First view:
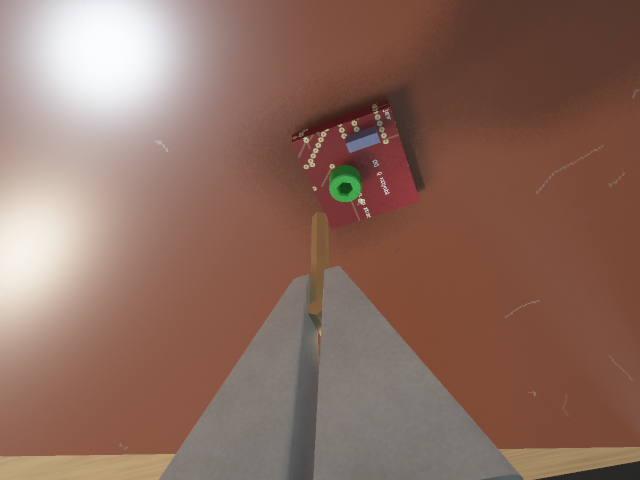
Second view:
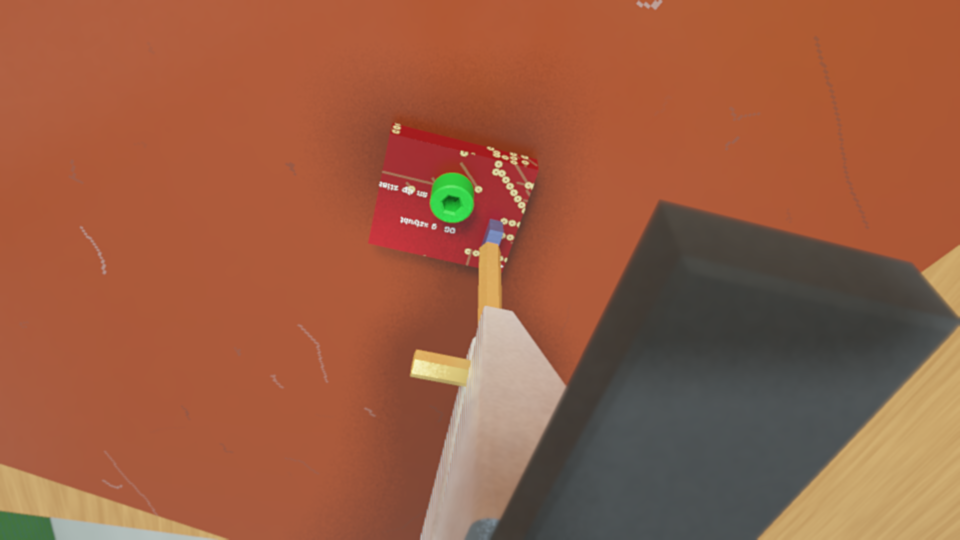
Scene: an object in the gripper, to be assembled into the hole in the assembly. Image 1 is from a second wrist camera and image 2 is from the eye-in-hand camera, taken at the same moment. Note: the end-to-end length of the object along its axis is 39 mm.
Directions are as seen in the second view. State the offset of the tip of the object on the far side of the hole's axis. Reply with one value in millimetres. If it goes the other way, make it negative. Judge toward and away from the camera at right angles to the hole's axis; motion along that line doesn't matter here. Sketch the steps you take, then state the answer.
The second view: tip at [490, 249], hole at [451, 205]
The first view: tip at [320, 217], hole at [345, 189]
Let g be the gap along the axis, d the offset away from the second view's camera, and s the offset to the right in the second view
s ≈ 9.0 mm
In the second view it looks 8.4 mm out along the axis: 0.52 g + 0.85 d - 0.05 s = 8.4
In the first view it looks 7.3 mm out along the axis: 0.53 g - 0.4 d - 0.75 s = 7.3
Solving: g = 23.5 mm, d = -4.0 mm
So: -4.0
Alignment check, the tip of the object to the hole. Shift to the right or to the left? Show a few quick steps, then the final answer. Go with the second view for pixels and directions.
Tip at [490, 249], hole at [451, 205]
Gap along the axis ≈ 23.5 mm
Pushed straight in, it lands at [490, 192]
Its miss has a component of 37.7 px to the right
Scale that way ≈ 4.2 px/mm
Offset = 37.7 / 4.2 = 9.0 mm
So: Left
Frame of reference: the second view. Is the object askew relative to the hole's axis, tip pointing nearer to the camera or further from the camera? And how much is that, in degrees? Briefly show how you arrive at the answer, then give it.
Tip at [490, 249]
10 mm back along its center line: [490, 279]
If it were straight, that would be at [490, 279]
The difference has a component of 0.0 px nearer to the camera
At about 4.04 px/mm, that's 0.0 / 4.04 = 0.0 mm
Its rear end leans asin(0.0 / 10) = 0° that way
So: 0°
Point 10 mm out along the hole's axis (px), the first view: [347, 206]
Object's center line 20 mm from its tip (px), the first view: [320, 264]
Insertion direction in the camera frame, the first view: [0.00, -0.61, 0.79]
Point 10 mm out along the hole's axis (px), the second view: [449, 228]
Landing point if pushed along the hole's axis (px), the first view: [320, 174]
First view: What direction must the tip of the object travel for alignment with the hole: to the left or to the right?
Right
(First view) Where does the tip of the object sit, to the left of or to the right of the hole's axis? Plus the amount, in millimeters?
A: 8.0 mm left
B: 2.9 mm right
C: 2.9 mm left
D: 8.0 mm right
A
